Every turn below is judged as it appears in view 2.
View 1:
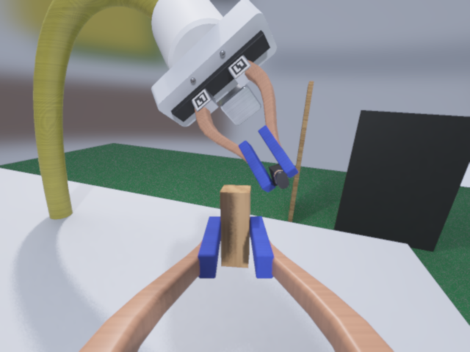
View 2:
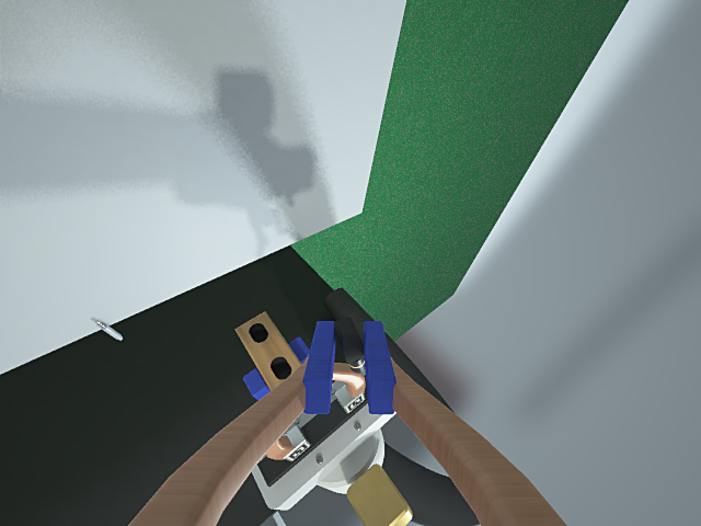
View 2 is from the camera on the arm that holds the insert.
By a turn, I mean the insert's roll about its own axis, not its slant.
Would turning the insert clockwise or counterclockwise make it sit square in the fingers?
Clockwise
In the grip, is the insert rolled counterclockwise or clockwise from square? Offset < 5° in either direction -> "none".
Counterclockwise
